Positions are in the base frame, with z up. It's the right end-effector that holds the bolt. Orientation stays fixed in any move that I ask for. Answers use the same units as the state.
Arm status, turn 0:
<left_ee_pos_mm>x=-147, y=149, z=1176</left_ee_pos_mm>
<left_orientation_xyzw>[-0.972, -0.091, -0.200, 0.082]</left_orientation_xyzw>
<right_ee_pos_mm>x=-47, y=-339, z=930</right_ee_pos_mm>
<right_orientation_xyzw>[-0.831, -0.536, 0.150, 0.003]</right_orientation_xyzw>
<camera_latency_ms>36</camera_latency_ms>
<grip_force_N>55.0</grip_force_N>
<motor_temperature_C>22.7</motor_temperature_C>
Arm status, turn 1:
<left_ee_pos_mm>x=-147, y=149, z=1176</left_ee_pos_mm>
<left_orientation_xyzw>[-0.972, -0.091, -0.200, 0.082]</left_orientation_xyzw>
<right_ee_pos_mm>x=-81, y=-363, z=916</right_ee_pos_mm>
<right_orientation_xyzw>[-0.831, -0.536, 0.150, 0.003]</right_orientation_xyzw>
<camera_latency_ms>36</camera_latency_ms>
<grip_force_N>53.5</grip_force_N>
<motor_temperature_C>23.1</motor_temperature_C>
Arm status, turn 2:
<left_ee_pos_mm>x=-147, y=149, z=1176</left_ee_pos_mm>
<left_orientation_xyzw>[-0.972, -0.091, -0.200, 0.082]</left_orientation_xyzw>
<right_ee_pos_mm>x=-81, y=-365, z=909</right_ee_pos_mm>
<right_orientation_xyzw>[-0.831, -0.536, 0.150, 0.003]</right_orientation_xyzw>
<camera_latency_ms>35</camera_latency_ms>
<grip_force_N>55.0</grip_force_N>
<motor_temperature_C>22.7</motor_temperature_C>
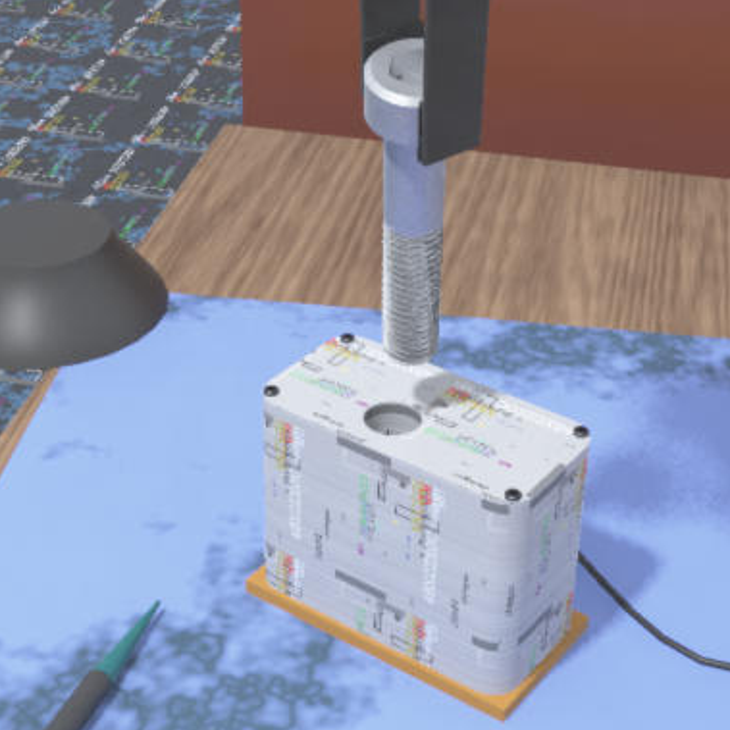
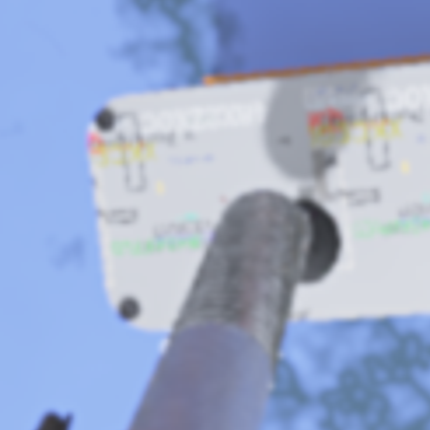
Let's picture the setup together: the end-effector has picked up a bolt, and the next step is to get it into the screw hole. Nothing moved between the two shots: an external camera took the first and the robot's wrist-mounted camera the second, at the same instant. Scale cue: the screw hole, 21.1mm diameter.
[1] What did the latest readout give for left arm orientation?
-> [-0.972, -0.091, -0.200, 0.082]
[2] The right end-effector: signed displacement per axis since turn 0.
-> x=-34, y=-26, z=-21
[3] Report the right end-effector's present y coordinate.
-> -365
